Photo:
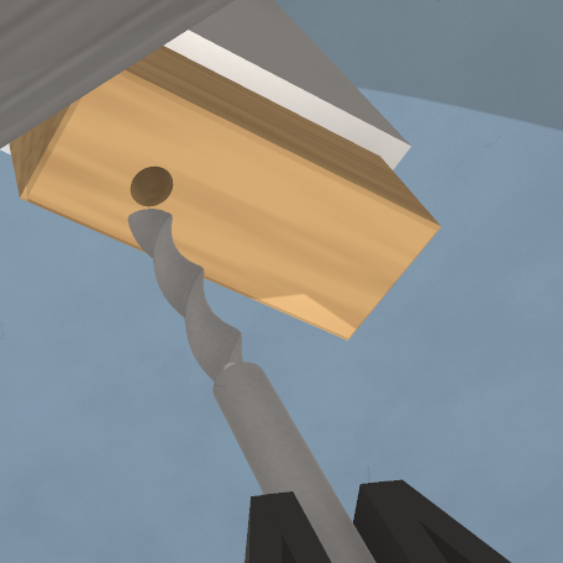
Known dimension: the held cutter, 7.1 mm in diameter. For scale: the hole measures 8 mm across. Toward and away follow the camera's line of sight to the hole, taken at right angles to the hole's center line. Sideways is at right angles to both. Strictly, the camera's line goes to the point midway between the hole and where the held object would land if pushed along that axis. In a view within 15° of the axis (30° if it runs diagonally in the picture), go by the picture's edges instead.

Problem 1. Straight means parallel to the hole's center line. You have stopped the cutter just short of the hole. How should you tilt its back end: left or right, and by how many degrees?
Left, 3.4°

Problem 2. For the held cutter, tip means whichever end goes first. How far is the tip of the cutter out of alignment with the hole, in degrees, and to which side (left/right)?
3.4 degrees, left

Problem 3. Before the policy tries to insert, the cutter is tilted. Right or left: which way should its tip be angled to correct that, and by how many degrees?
Right, 3.4 degrees

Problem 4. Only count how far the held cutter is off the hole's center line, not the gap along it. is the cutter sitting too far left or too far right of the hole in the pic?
too far left

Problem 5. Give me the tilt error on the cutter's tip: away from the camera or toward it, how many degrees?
Toward the camera, 2.0°

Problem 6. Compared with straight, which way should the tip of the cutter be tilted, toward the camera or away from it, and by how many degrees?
Away from the camera, 2.0°

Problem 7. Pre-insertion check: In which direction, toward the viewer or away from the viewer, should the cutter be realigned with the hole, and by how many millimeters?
Away from the viewer, 6 mm

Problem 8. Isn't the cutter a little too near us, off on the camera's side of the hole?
Yes
